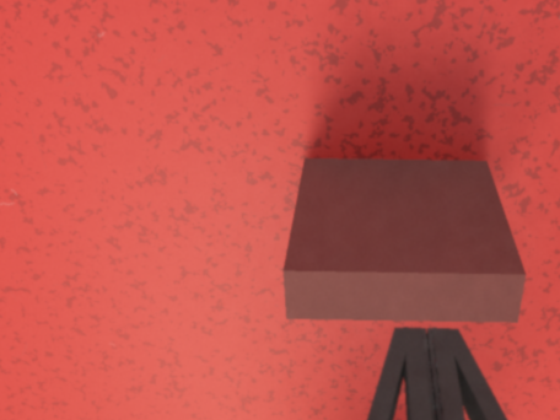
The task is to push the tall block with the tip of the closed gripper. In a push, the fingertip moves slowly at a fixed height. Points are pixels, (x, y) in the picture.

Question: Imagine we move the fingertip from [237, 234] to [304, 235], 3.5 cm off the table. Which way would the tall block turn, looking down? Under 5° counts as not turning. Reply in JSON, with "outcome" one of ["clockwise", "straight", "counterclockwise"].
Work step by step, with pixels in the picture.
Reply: In the picture, it goes mostly right.
The center of mass is at [398, 230]. Projected to the push's height, it's at [398, 235].
The push's line passes through the center of mass.
Pushing right, through the center of mass, slides it with almost no turn.
Answer: {"outcome": "straight"}
